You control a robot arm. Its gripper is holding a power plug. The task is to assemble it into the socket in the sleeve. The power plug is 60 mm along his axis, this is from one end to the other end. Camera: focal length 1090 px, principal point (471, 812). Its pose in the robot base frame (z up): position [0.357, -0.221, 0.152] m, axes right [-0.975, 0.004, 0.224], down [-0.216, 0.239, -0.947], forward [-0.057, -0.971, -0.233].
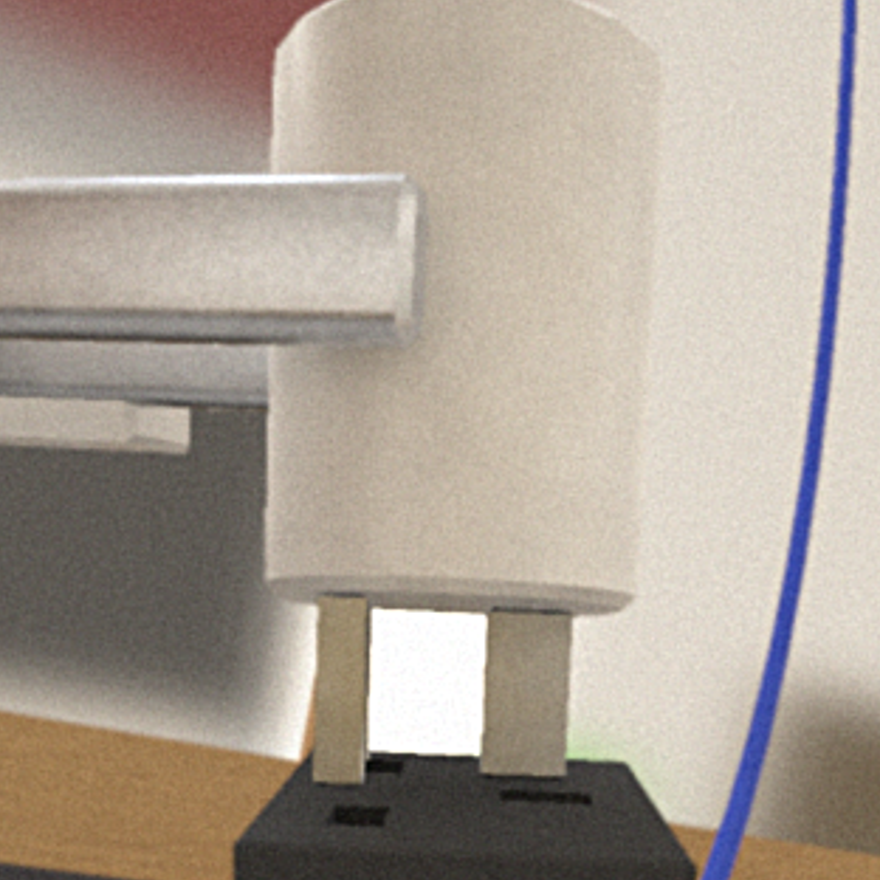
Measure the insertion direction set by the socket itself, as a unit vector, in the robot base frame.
[-0.18, 0.00, -0.98]

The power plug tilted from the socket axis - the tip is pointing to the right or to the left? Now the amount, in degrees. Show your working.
Tip at (443, 775)
50 mm back along its center line: (464, 226)
If it were straight, that would be at (468, 205)
The difference has a component of 4.4 px to the left
At about 11.33 px/mm, that's 4.4 / 11.33 = 0.4 mm
Its tail end leans asin(0.4 / 50) = 0° that way
Answer: 0 degrees

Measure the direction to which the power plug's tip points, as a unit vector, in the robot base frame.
[-0.18, 0.11, -0.98]

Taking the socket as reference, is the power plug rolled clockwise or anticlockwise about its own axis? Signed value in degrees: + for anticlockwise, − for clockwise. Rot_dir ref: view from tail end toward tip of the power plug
+4

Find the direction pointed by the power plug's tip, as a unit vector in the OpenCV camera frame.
[-0.04, 0.99, 0.13]

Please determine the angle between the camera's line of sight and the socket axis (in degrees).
77 degrees

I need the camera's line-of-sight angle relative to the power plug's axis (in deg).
84 degrees

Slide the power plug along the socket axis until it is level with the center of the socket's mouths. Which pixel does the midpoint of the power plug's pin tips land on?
(443, 791)
